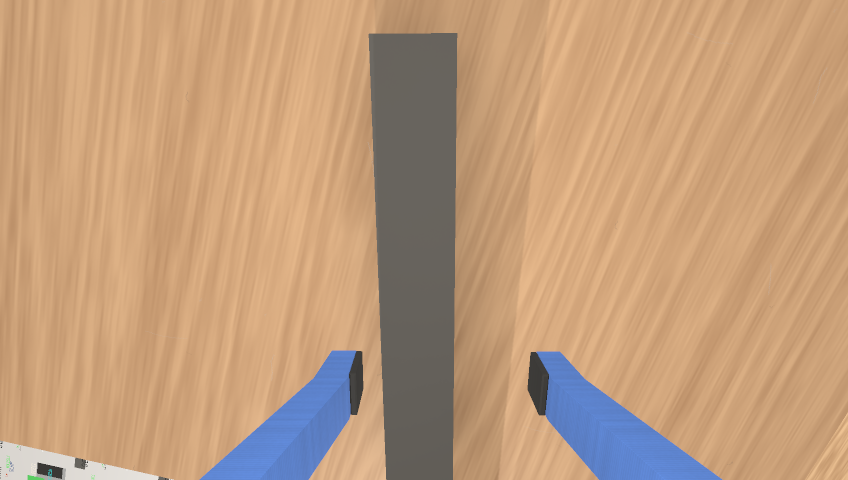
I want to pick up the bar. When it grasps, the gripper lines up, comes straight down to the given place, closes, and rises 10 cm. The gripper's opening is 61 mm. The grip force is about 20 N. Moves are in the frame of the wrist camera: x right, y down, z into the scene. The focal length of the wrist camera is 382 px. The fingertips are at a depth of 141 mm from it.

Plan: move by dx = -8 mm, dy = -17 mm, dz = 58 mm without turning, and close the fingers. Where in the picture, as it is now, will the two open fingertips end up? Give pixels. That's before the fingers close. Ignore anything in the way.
(365, 298) and (483, 299)

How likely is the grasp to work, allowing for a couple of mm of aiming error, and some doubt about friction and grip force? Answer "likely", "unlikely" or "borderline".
unlikely

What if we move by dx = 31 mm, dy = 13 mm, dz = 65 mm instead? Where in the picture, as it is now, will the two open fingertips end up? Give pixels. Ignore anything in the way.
(440, 352) and (553, 353)

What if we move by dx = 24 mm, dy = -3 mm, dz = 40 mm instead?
(428, 334) and (556, 335)
